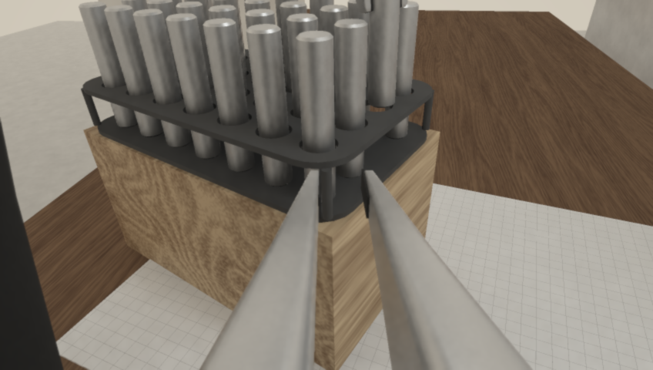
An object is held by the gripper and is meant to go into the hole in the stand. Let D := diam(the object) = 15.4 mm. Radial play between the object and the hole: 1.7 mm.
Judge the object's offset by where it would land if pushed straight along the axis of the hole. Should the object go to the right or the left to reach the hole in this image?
The left
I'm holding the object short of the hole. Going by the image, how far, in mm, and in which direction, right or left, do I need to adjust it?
2.8 mm, left
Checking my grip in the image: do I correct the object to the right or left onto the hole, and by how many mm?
Left, 2.8 mm
